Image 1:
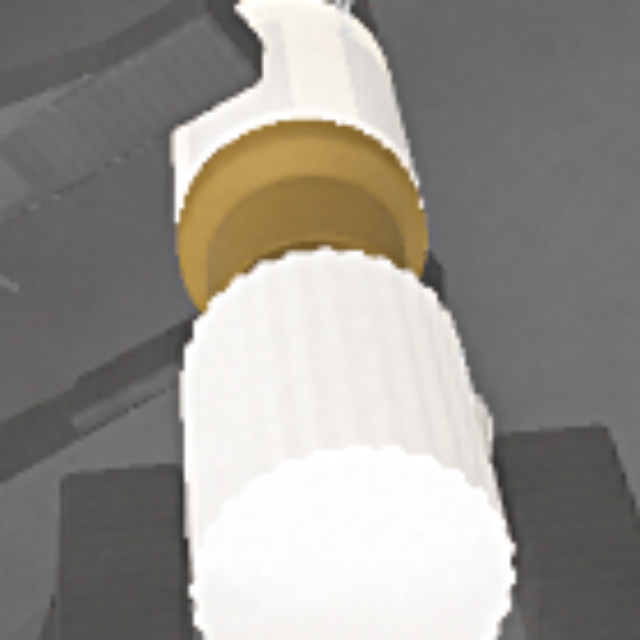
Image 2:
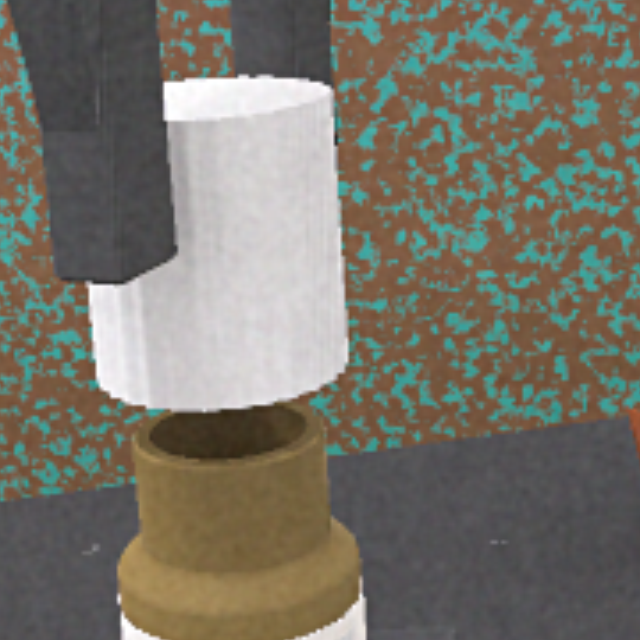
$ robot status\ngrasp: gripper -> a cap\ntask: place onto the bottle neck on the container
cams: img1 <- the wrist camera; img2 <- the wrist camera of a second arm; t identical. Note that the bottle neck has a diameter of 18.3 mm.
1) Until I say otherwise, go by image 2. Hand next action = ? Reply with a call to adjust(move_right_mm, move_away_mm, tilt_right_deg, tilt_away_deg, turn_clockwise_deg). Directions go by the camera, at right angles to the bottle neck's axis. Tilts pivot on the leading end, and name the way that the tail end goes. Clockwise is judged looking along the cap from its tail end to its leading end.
adjust(0.0, 0.0, 0, 0, 0)
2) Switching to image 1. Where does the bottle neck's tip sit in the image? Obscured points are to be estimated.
(315, 329)
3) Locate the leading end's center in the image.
(322, 372)
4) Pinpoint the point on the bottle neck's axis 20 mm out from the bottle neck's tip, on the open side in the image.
(337, 477)
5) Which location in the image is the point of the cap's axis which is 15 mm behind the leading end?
(339, 488)
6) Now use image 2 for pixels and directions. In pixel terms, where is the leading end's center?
(222, 366)
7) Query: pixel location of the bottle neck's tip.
(228, 429)
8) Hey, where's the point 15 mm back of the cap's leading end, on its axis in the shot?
(210, 211)
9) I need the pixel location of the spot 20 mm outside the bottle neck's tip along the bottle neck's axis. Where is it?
(211, 224)
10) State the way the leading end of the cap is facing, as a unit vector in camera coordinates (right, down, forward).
[0.08, 0.98, 0.19]
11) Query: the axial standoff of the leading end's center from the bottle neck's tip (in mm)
6.3 mm
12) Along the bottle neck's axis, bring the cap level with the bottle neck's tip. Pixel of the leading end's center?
(228, 429)
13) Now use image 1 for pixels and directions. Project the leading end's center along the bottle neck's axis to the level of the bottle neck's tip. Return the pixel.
(315, 329)
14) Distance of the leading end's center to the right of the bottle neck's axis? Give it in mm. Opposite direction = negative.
0.0
